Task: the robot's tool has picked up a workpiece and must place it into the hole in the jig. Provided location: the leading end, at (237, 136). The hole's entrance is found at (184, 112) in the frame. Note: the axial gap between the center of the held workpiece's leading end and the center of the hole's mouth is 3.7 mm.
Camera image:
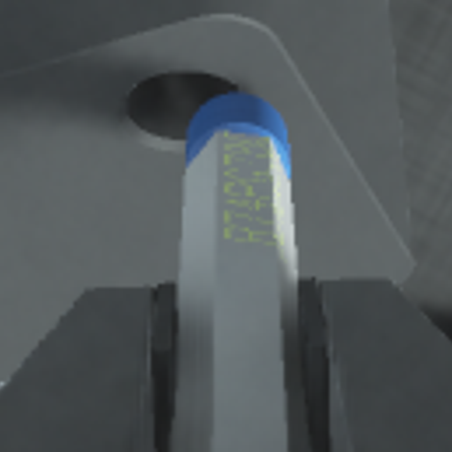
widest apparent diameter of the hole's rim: 116 px
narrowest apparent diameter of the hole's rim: 70 px
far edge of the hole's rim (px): (186, 146)
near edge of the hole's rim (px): (182, 76)
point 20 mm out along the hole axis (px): (190, 307)
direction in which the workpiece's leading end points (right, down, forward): [0.00, -0.43, 0.90]
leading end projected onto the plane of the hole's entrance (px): (235, 102)

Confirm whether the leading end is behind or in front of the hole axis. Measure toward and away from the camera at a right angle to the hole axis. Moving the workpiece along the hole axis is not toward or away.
in front

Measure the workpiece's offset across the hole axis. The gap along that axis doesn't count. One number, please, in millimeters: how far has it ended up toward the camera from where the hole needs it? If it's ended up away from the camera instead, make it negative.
+1 mm

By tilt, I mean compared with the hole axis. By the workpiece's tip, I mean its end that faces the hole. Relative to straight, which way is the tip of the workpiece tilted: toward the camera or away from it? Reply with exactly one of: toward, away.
away

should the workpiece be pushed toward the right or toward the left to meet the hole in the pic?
toward the left

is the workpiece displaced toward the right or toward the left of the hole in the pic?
toward the right

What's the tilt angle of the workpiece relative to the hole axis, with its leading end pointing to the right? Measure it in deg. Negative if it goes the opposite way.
+1
